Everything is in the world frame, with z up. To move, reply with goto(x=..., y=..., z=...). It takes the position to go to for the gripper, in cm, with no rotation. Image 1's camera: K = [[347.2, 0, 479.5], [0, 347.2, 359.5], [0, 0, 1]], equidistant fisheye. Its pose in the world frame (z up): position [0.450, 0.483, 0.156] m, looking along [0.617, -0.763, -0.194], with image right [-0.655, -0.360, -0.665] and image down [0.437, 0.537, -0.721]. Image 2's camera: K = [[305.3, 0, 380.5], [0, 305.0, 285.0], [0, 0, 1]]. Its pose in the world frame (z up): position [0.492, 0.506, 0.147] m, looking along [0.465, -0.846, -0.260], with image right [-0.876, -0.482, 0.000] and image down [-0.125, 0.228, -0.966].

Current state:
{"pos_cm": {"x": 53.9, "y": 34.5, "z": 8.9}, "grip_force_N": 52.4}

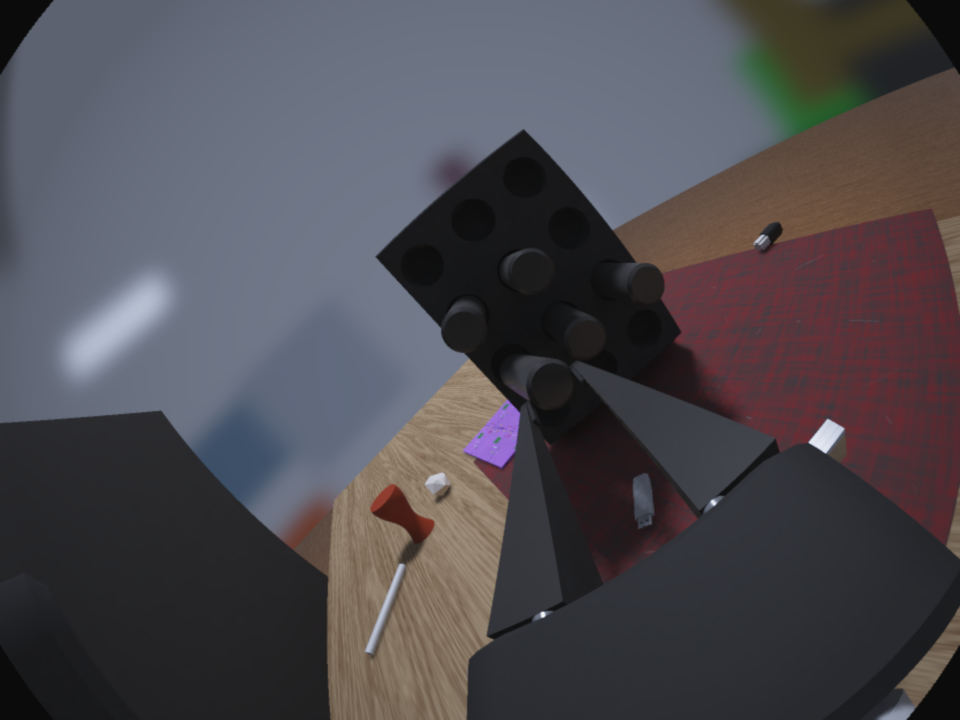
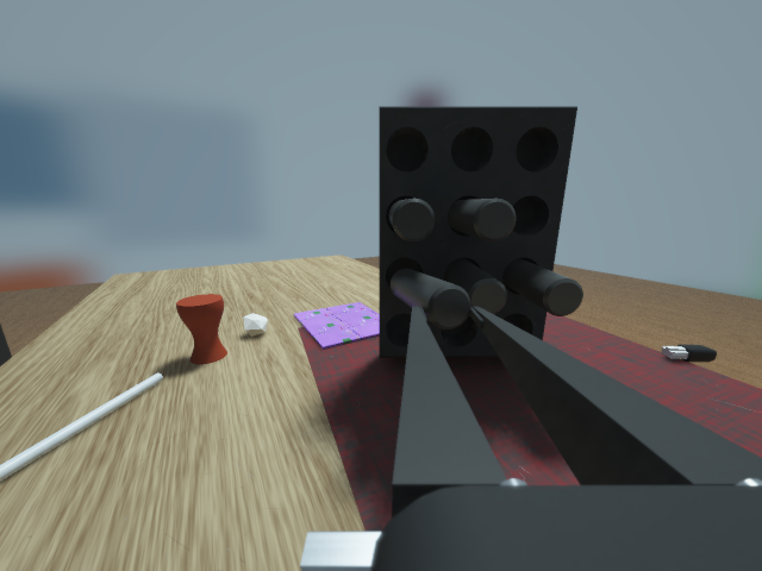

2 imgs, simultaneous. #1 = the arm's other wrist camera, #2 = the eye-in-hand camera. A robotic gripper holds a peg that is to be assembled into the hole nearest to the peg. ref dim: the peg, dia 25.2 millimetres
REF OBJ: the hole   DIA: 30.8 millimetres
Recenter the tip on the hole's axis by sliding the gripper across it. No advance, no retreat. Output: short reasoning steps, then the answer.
Now at {"x": 53.9, "y": 34.5, "z": 8.9}
Move by {"x": 0.0, "y": 0.0, "z": 0.5}
x: 53.9 + 0.0 = 53.9
y: 34.5 + 0.0 = 34.5
z: 8.9 + 0.5 = 9.4
Answer: goto(x=53.9, y=34.5, z=9.4)

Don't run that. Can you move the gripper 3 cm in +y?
goto(x=53.9, y=37.5, z=8.9)
